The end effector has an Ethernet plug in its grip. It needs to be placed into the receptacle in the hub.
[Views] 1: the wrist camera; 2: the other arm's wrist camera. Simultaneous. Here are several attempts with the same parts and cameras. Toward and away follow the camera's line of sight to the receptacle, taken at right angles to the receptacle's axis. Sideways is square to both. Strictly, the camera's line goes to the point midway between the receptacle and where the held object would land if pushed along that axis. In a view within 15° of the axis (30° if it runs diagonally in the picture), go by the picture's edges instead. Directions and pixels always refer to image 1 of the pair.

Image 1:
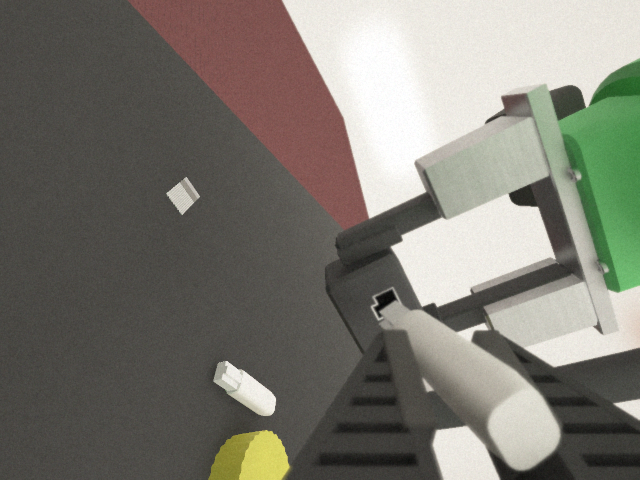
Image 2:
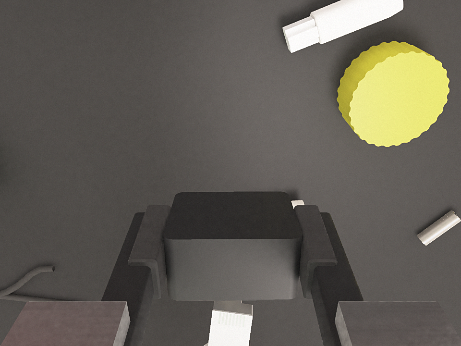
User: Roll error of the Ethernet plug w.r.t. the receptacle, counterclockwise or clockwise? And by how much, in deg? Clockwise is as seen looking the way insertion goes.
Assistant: Counterclockwise, 4°
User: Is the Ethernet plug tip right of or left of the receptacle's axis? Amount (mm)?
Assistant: 0 mm
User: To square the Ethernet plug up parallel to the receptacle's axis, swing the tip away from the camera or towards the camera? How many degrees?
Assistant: Towards, 9°
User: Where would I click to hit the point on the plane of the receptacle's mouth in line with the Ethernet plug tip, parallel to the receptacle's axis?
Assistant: (390, 306)
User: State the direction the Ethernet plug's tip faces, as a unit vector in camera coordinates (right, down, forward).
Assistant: [-0.15, -0.09, 0.98]

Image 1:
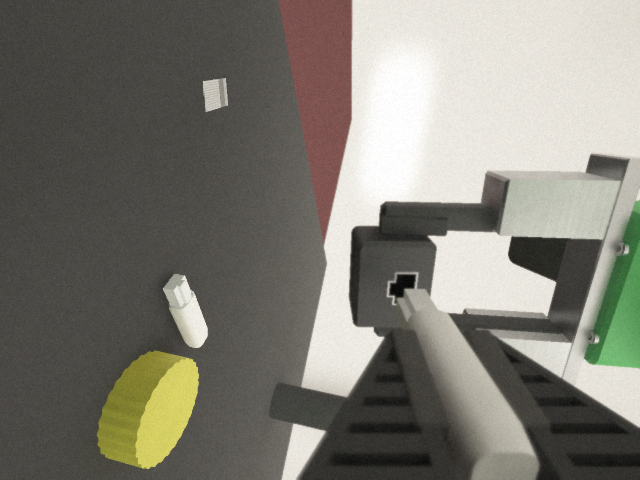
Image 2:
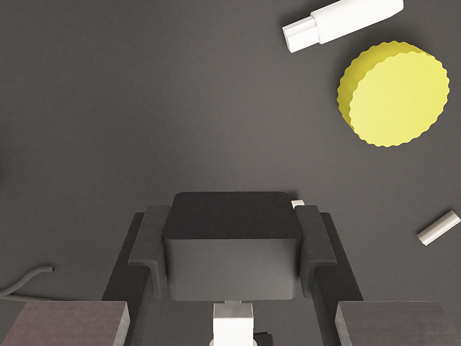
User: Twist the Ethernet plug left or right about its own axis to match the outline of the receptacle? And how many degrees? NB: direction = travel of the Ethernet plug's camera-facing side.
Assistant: 0°
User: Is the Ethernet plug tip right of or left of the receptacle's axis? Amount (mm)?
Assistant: 0 mm
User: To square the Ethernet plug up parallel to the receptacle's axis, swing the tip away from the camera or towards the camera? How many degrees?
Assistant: 0°
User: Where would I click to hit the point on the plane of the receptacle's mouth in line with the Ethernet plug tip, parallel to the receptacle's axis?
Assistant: (405, 289)
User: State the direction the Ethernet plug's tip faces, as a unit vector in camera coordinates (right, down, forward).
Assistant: [0.00, -0.34, 0.94]

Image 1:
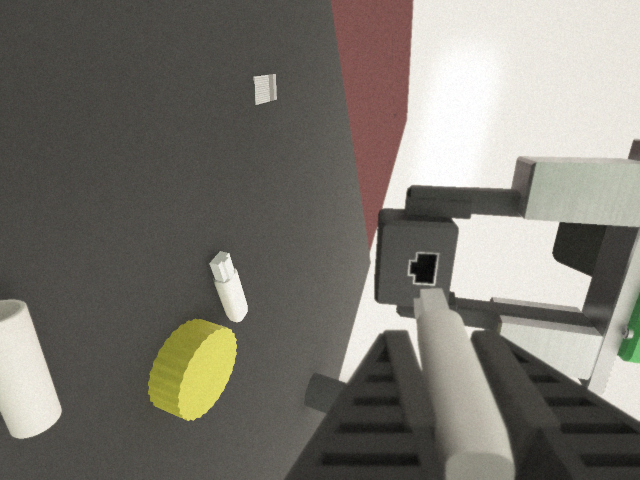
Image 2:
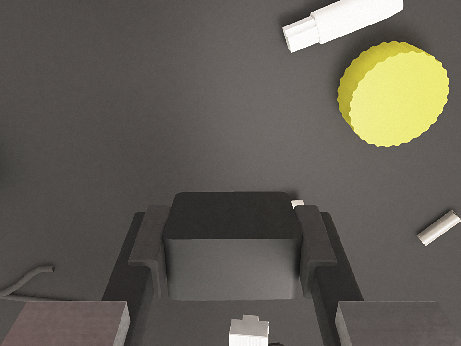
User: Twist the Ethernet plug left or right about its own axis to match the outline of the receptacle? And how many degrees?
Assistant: Right, 8°
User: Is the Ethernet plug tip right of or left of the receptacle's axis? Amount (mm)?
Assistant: Left, 2 mm
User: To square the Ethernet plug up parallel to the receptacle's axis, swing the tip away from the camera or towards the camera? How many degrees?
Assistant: Away, 1°
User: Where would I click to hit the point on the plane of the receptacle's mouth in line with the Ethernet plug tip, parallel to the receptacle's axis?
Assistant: (424, 280)
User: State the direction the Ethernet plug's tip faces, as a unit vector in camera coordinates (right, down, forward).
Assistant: [0.17, -0.35, 0.92]

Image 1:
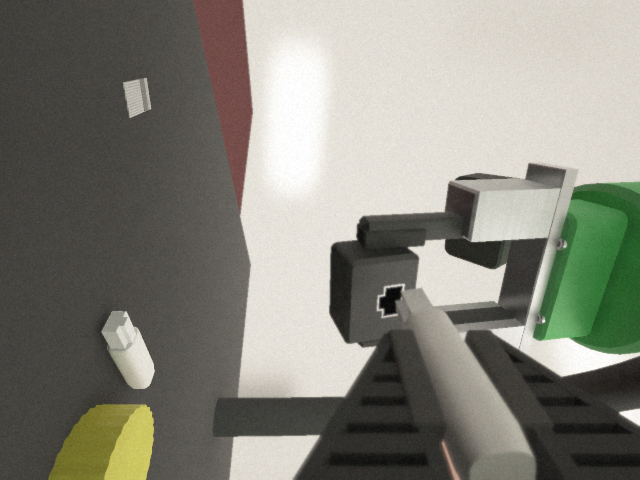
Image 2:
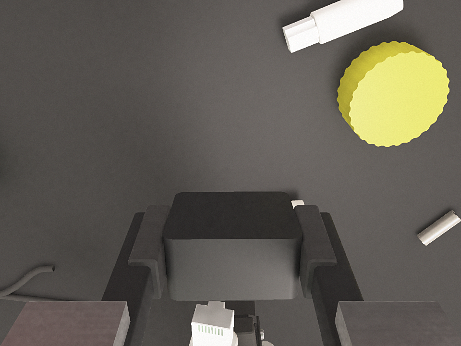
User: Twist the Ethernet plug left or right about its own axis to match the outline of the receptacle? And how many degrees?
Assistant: Right, 11°
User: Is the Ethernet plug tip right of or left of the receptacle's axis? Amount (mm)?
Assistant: Right, 4 mm
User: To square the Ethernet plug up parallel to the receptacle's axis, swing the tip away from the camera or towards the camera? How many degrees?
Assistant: Towards, 12°
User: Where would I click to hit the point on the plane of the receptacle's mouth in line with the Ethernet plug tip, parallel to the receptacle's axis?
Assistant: (394, 286)
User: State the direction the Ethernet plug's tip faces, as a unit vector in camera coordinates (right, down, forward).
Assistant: [0.00, -0.34, 0.94]
